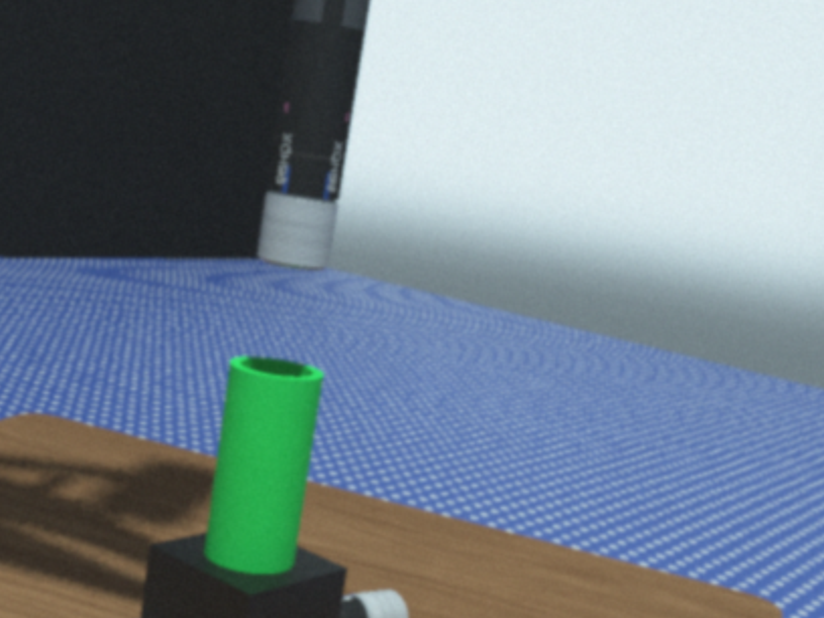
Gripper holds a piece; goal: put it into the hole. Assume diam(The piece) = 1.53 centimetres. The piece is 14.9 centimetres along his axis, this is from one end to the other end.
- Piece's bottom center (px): (292, 264)
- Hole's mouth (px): (276, 367)
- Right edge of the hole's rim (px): (313, 373)
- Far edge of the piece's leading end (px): (293, 261)
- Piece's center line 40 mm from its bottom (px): (321, 71)
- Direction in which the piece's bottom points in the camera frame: [-0.15, 0.96, 0.24]
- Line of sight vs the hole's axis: 78°
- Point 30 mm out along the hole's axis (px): (297, 230)
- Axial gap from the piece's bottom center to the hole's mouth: 22.7 mm
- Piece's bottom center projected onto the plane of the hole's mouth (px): (277, 368)
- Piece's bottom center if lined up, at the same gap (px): (292, 264)
